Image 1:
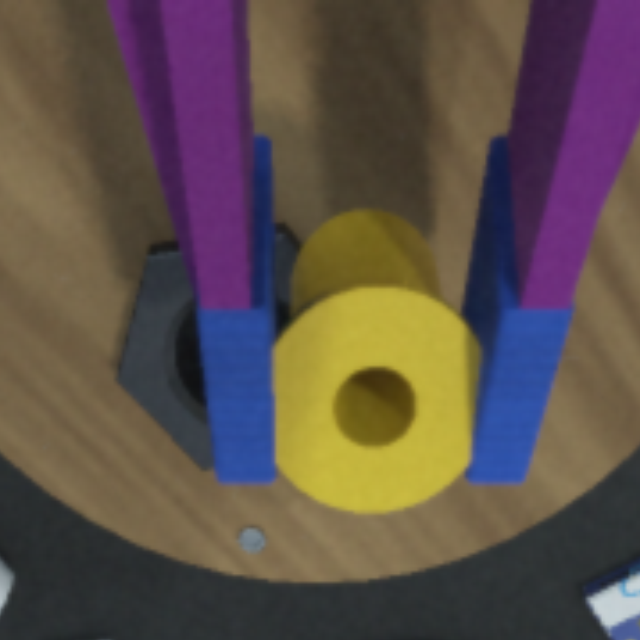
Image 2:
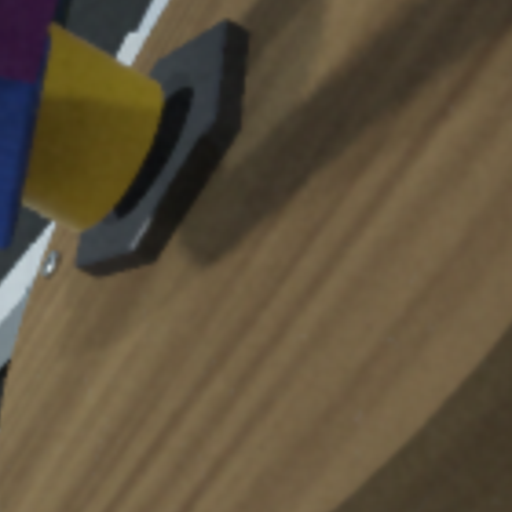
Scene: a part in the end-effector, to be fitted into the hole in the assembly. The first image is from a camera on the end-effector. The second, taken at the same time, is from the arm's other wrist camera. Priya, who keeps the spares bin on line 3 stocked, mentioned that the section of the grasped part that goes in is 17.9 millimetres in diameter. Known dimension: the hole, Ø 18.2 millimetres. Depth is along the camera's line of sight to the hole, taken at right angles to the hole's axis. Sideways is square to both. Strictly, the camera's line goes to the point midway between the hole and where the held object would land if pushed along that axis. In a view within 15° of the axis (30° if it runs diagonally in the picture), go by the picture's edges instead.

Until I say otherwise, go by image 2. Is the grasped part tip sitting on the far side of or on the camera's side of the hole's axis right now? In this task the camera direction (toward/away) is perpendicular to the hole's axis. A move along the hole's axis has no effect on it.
camera's side

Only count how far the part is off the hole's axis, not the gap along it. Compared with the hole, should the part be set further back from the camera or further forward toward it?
Further back

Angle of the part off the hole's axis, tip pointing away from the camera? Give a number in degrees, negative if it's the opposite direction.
3

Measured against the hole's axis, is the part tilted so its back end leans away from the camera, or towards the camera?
towards

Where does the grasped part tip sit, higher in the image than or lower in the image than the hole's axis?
lower
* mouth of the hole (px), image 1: (239, 363)
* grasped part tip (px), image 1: (364, 290)
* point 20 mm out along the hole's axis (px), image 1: (229, 443)
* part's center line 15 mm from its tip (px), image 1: (369, 345)
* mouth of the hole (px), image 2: (144, 149)
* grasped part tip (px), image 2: (112, 157)
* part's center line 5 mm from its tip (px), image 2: (75, 136)
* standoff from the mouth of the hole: 10.1 mm
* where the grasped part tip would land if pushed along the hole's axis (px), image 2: (186, 196)
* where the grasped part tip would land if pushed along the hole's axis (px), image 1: (364, 253)

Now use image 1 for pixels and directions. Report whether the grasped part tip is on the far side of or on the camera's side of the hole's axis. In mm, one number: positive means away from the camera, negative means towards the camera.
-15.7

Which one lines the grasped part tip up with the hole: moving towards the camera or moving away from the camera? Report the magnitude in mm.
15.7 mm away
